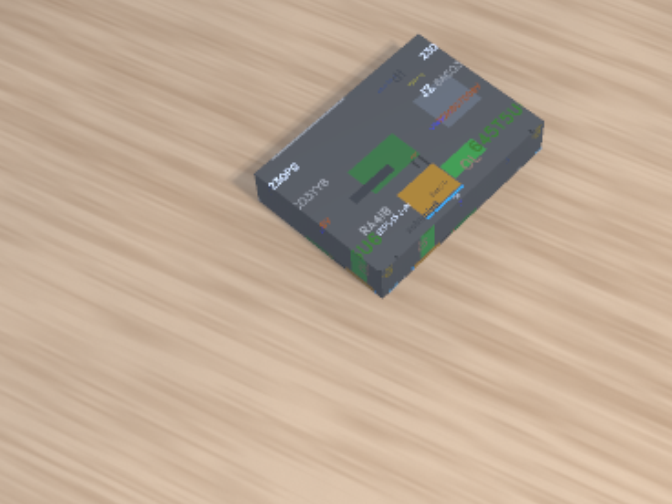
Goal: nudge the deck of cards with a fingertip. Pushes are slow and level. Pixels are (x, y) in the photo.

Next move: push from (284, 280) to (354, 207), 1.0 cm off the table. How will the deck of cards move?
It slides along with almost no turn.
